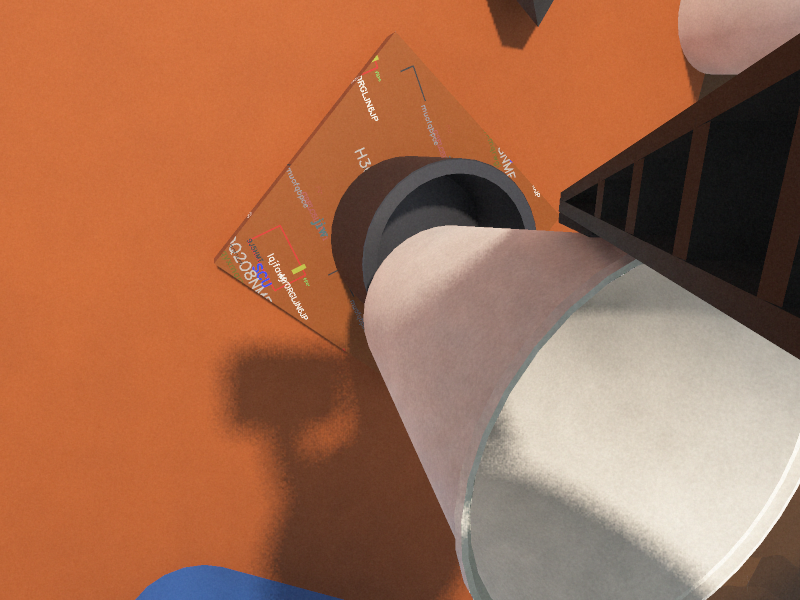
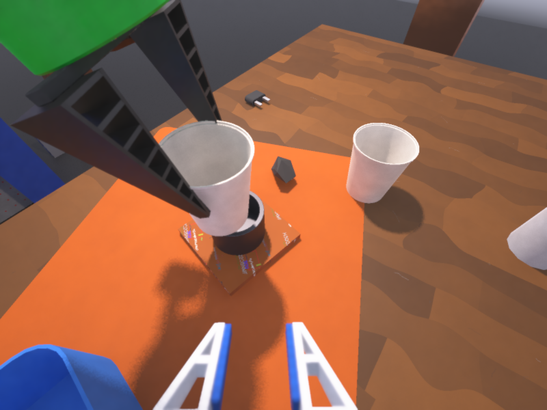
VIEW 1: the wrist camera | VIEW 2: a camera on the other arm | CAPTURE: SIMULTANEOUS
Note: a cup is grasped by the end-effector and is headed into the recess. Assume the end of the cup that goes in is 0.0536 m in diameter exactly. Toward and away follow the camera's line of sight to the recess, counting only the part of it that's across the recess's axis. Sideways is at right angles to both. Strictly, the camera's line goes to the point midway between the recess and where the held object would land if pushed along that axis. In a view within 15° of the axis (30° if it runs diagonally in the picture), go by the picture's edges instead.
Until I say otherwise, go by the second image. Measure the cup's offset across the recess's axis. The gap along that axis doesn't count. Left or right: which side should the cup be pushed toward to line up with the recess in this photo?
right
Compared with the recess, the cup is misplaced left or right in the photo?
Left
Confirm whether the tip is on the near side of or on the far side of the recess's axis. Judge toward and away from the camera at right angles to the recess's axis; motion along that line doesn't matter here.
Near side
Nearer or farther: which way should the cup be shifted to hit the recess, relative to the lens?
Farther
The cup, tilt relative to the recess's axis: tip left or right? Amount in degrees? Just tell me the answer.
0°
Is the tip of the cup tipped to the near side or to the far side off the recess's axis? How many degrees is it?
0°
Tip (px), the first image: [444, 310]
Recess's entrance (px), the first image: [455, 258]
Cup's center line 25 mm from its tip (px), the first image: [484, 337]
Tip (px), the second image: [222, 213]
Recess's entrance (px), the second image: [234, 210]
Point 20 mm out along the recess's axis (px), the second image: [232, 199]
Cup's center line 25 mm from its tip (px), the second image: [218, 198]
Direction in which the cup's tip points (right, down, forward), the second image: [-0.01, 0.60, 0.80]
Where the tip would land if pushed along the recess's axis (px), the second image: [223, 219]
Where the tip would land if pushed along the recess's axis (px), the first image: [430, 299]
